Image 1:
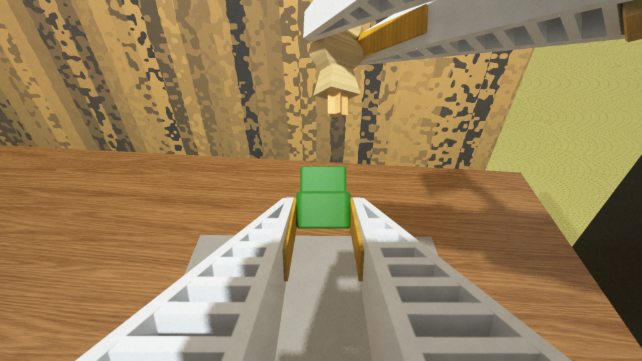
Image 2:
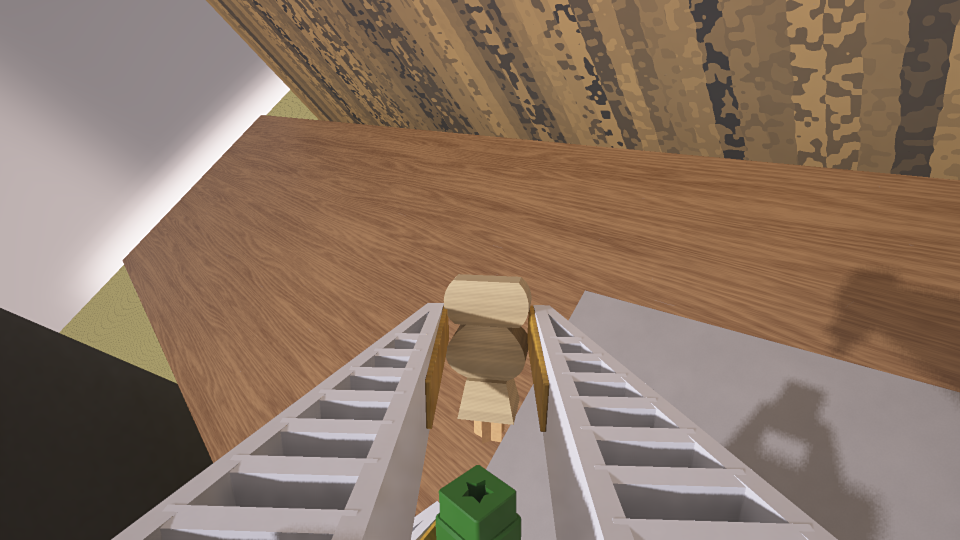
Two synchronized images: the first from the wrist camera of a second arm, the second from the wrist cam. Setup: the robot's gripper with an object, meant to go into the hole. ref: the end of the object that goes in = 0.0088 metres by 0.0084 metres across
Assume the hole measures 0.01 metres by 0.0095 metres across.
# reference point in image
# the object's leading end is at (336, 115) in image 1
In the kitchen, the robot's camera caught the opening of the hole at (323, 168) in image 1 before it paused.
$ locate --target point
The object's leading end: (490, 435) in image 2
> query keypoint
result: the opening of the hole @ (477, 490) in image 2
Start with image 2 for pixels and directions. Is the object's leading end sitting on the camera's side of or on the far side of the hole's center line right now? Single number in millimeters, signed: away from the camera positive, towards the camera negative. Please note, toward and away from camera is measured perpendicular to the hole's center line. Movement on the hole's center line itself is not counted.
-4.0
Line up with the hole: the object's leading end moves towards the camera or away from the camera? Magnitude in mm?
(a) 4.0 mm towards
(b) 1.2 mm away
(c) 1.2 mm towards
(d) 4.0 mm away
d
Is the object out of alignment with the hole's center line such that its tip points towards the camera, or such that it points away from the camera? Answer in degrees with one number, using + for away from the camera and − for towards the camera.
0
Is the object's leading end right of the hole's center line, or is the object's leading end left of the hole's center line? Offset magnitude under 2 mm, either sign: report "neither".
Right
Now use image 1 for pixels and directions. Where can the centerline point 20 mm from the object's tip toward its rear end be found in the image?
(336, 69)
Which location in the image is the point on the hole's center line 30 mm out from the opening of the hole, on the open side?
(323, 98)
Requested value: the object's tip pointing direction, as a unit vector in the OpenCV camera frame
[0.00, 1.00, -0.08]
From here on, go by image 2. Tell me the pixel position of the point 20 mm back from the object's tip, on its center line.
(489, 372)
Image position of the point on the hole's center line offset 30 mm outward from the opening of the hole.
(475, 405)
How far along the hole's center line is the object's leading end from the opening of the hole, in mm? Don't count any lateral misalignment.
22.7 mm
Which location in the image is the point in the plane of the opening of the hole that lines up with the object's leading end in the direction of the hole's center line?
(490, 500)
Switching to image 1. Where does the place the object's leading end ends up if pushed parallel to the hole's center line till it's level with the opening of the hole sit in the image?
(337, 168)
